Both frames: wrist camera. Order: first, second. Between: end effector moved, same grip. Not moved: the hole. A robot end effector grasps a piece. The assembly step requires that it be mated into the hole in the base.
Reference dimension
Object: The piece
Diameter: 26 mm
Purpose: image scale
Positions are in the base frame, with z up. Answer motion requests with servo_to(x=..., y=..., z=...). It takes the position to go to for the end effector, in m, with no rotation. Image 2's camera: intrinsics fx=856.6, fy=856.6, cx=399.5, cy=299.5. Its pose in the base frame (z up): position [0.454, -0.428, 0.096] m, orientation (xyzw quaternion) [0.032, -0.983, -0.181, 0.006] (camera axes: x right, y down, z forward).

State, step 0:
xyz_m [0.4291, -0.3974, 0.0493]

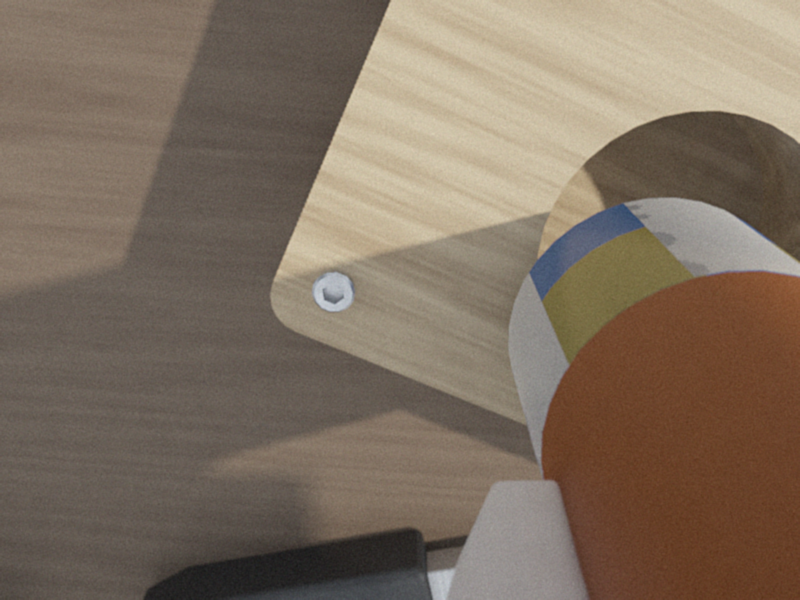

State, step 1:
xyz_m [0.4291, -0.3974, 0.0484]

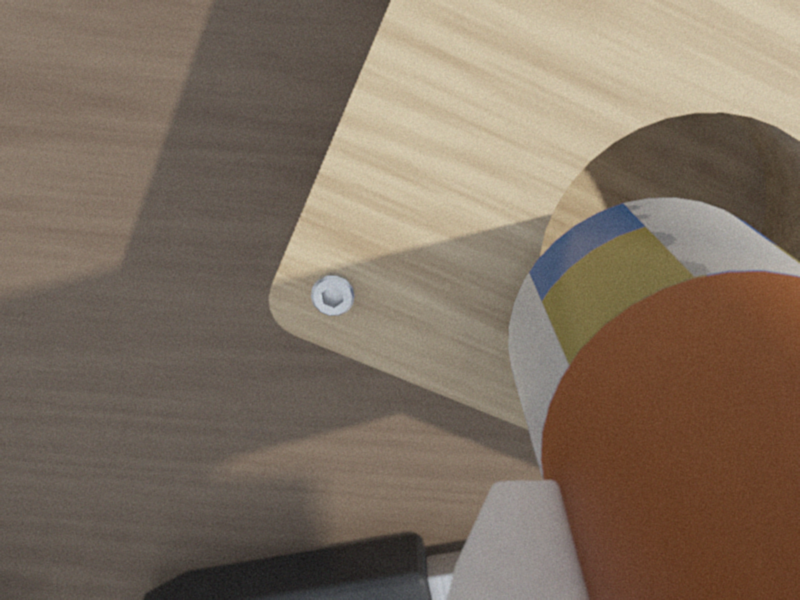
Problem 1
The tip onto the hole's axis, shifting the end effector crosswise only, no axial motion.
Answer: servo_to(x=0.4256, y=-0.4036, z=0.0484)
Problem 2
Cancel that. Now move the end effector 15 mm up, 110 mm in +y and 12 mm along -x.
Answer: servo_to(x=0.4171, y=-0.2874, z=0.0634)
